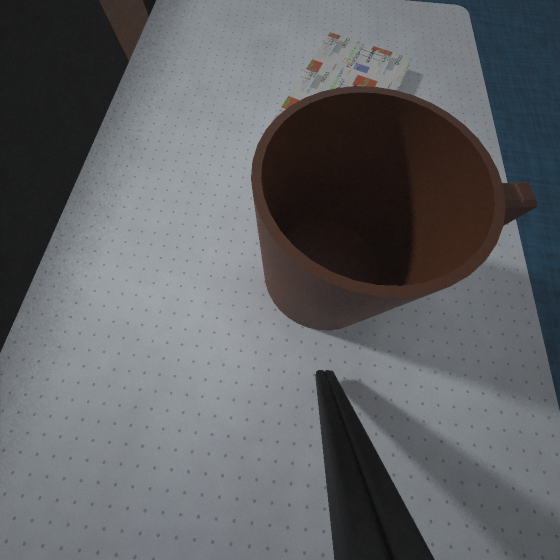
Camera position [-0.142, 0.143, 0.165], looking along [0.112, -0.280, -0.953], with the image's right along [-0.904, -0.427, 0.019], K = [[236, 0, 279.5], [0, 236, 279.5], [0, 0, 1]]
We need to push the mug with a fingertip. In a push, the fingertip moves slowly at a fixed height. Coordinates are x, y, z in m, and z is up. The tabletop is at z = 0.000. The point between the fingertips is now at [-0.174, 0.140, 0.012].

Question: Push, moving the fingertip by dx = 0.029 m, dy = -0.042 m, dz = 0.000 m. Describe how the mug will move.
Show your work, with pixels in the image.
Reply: The push goes from [324, 373] to [307, 294].
In the image, it goes mostly up.
The center of mass is at [346, 246]. Projected to the push's height, it's at [334, 264].
The push's line passes left of the center of mass.
Pushing up, left of the center of mass, turns it clockwise.
Answer: It slides, and turns clockwise by about 15° (seen from above).

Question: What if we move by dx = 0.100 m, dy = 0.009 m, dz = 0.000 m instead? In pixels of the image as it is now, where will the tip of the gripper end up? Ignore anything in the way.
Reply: [175, 316]

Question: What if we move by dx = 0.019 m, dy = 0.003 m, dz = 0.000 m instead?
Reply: [294, 363]

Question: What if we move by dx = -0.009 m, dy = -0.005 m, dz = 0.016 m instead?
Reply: [349, 374]

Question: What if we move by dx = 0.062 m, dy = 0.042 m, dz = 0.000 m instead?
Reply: [199, 394]
